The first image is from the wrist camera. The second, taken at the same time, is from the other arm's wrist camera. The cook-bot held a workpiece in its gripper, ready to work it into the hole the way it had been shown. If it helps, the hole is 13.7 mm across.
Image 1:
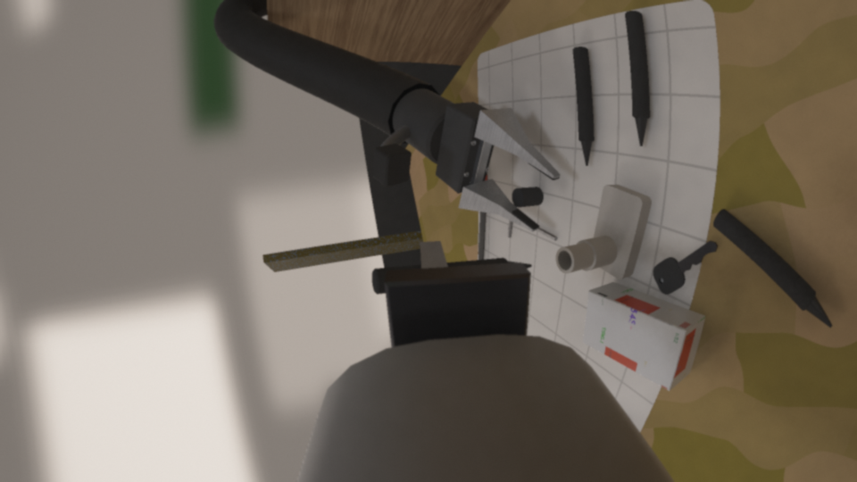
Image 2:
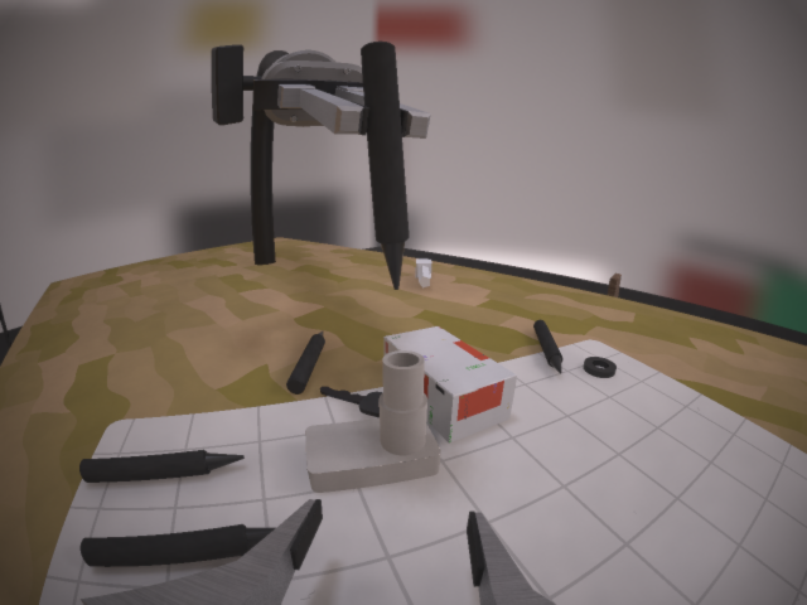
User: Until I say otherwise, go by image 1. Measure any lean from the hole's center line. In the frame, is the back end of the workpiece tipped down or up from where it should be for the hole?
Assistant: up

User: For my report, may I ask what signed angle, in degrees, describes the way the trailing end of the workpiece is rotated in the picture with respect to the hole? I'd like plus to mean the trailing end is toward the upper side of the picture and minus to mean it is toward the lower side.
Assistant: +5°

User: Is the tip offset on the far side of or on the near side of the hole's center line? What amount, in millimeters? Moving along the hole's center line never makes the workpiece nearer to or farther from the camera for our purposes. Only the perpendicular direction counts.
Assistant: near side, 2.5 mm

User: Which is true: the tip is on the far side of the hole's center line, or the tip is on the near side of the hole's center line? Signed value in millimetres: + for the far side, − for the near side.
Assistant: -2.5

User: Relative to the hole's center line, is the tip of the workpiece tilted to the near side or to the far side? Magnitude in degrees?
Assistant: far side, 2°

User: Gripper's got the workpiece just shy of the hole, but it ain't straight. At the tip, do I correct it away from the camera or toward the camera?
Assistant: Toward

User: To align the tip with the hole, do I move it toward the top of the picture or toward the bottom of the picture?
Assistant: down
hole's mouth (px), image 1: (564, 260)
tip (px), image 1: (530, 265)
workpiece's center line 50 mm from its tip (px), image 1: (459, 273)
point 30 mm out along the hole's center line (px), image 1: (531, 268)
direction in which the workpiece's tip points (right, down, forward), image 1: [0.92, -0.06, 0.38]
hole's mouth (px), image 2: (403, 359)
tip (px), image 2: (396, 289)
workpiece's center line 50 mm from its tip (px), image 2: (386, 163)
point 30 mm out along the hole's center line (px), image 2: (403, 293)
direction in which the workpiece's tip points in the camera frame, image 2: [0.07, 0.93, 0.35]
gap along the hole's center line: 31.5 mm
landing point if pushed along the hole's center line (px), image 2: (396, 359)
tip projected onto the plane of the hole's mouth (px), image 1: (566, 257)

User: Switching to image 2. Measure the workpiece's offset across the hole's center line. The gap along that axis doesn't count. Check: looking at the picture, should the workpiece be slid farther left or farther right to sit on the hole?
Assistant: Farther right

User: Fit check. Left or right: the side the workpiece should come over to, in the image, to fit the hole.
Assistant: Right

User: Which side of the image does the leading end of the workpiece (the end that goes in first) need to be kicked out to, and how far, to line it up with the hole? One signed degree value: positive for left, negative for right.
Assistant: 4°
